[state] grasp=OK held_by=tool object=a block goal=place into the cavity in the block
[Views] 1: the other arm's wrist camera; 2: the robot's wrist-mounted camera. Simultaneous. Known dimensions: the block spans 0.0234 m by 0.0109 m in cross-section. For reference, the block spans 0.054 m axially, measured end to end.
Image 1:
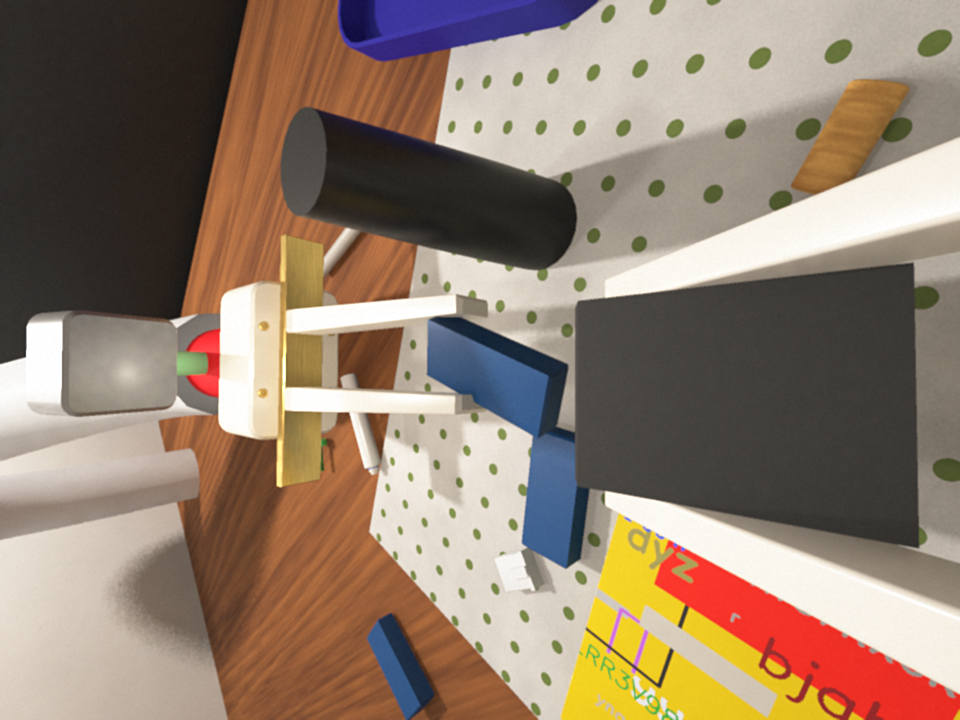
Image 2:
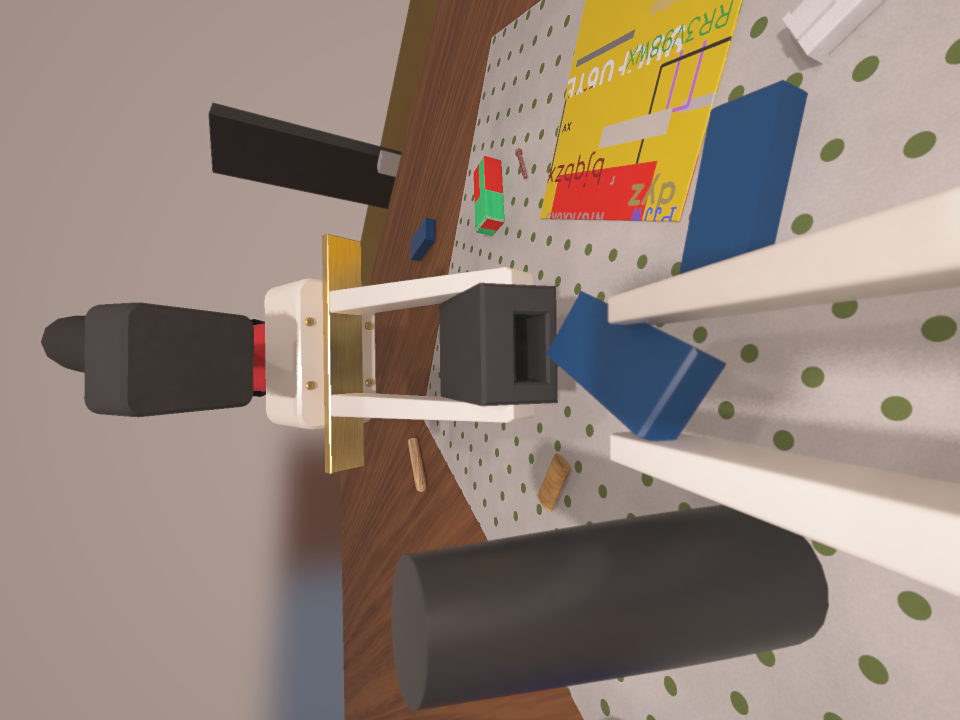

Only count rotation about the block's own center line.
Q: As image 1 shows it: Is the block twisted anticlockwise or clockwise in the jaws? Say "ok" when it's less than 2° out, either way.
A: anticlockwise
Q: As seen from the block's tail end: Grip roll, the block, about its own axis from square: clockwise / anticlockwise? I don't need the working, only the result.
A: clockwise
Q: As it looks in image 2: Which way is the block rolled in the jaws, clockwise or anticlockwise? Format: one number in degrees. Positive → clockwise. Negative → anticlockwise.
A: 22
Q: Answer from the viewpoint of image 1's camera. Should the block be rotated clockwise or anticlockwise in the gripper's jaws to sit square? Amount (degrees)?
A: clockwise, 22°
